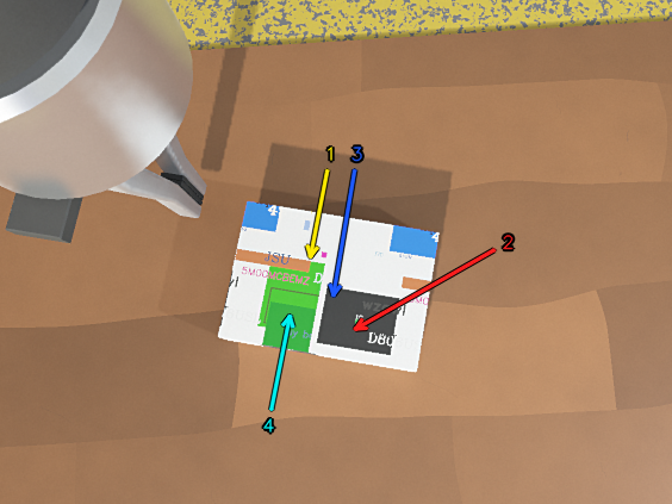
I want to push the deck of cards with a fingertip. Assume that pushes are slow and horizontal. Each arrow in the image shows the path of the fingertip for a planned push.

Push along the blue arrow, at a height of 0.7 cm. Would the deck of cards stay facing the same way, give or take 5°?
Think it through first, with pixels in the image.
The push goes from (354, 170) to (333, 295).
In the image, it goes mostly down.
The center of mass is at (332, 287).
The push's line passes through the center of mass.
Pushing down, through the center of mass, slides it with almost no turn.
Answer: Yes
